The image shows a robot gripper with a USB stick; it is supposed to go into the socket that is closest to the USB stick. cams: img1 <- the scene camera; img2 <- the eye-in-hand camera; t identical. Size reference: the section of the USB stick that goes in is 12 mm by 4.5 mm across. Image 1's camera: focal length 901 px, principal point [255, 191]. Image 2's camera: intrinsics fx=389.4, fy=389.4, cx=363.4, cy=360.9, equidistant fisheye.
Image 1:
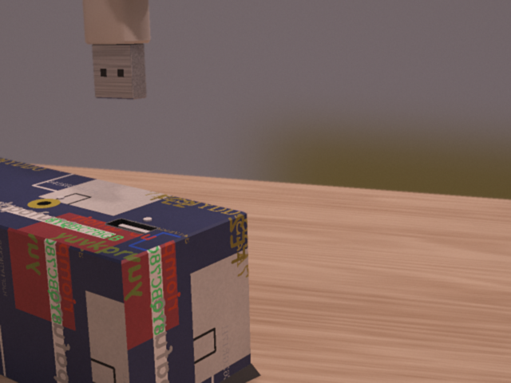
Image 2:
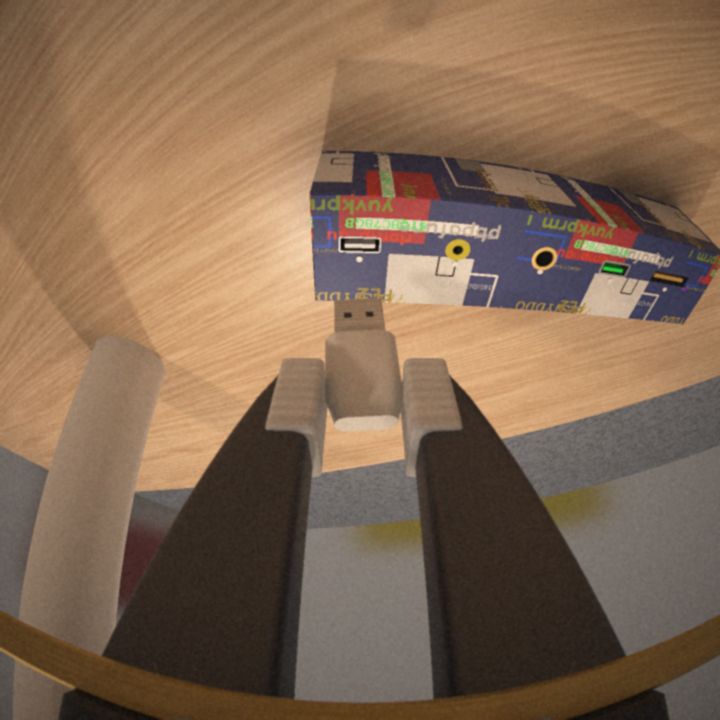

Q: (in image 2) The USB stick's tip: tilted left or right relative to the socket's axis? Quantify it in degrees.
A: Left, 4 degrees
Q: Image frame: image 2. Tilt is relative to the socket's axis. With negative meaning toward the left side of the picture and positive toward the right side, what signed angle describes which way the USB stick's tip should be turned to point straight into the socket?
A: +4°
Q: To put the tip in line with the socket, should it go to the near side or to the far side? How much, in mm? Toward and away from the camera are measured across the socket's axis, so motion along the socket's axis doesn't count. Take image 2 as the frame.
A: Far side, 1.1 mm
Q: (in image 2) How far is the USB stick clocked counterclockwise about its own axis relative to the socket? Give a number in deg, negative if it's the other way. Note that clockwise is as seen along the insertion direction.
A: 2
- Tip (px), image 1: [120, 97]
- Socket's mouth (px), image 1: [131, 226]
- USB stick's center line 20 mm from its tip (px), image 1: [115, 6]
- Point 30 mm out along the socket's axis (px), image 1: [123, 99]
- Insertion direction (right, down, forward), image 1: [0.02, 0.96, 0.28]
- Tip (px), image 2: [357, 304]
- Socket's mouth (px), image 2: [359, 244]
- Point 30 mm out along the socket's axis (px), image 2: [358, 306]
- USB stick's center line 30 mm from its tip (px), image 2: [365, 407]
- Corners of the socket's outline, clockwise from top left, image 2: [339, 237], [380, 238], [379, 252], [339, 251]
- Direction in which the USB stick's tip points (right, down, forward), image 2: [-0.06, -0.80, 0.60]
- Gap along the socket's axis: 30.7 mm
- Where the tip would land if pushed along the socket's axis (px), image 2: [358, 241]
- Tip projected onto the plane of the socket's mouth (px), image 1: [129, 227]
